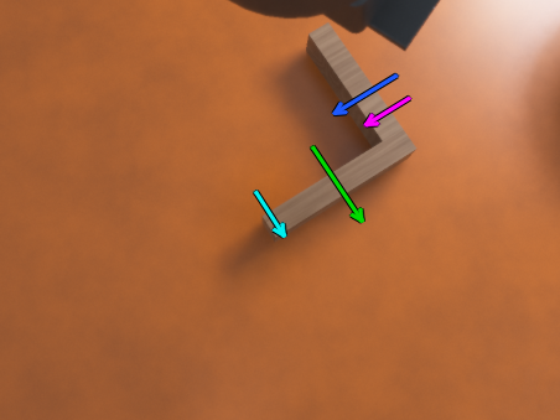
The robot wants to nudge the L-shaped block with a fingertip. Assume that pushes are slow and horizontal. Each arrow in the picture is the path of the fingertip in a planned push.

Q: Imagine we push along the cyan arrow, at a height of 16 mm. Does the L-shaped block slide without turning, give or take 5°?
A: No
